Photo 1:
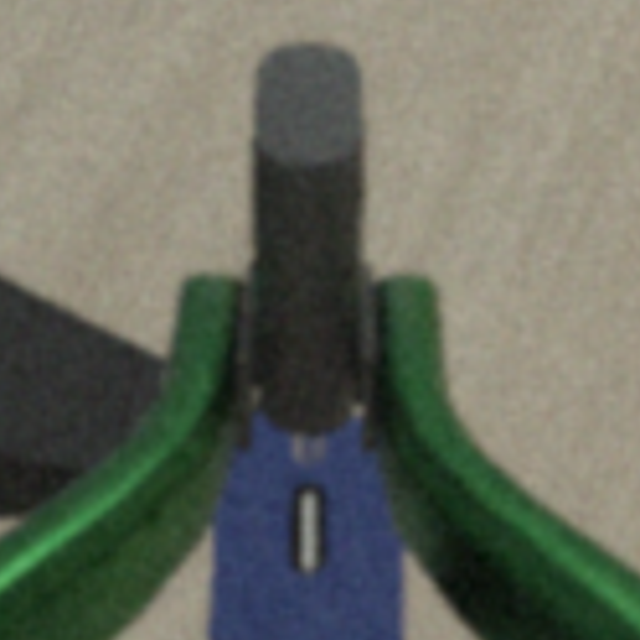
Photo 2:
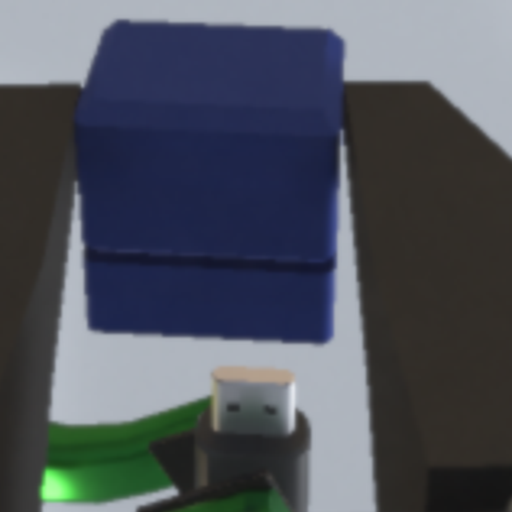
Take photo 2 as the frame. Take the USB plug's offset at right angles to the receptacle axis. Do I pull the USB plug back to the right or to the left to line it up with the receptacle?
left
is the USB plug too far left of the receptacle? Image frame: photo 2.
no
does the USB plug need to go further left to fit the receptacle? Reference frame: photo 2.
yes
